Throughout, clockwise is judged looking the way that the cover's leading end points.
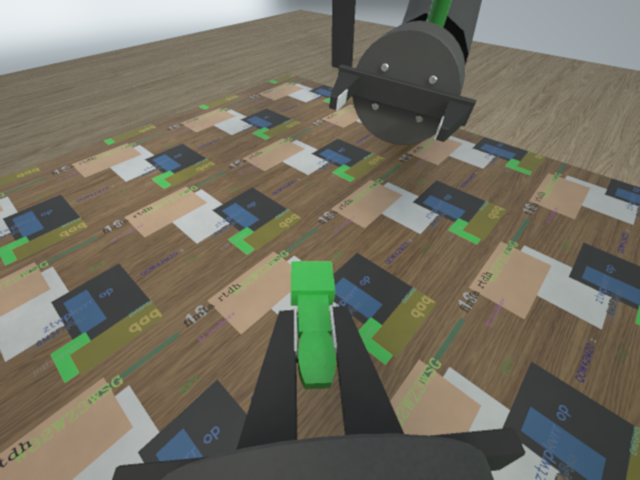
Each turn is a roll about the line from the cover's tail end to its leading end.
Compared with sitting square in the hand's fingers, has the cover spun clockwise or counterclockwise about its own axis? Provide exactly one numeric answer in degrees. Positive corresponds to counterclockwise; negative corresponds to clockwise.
-6
